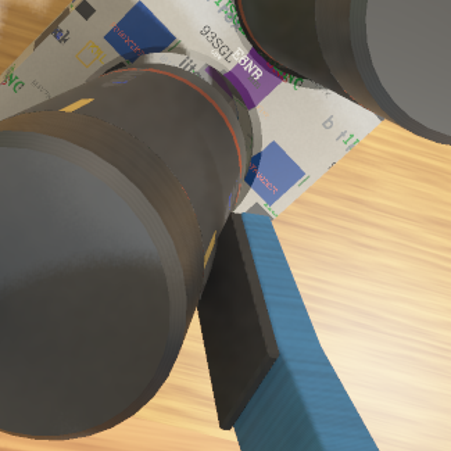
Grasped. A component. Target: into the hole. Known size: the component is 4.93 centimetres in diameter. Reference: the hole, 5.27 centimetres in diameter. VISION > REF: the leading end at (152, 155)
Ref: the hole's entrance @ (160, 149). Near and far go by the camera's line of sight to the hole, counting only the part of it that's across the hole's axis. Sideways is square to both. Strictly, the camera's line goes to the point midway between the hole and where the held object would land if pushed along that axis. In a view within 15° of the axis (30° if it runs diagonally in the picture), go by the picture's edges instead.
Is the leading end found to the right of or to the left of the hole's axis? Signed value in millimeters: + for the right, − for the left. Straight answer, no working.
-2.7
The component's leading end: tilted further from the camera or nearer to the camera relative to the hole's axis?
further
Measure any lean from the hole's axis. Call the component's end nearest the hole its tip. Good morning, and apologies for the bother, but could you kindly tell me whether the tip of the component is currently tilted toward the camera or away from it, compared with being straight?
Away
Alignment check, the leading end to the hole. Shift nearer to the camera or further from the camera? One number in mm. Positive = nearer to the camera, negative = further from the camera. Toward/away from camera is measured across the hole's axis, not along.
-2.1
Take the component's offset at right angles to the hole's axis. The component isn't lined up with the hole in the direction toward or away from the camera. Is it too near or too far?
Too near
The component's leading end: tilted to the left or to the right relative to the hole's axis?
right
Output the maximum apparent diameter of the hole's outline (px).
191
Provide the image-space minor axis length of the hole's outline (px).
181
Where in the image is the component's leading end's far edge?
(186, 231)
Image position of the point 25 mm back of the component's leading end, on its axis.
(131, 178)
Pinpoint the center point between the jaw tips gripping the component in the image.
(59, 229)
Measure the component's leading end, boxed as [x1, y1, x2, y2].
[71, 70, 238, 236]
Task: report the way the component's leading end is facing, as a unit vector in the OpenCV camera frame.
[0.28, -0.24, 0.93]
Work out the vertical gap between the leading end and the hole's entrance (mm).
8.6
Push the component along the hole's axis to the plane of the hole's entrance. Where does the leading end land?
(148, 147)
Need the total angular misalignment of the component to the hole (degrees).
19
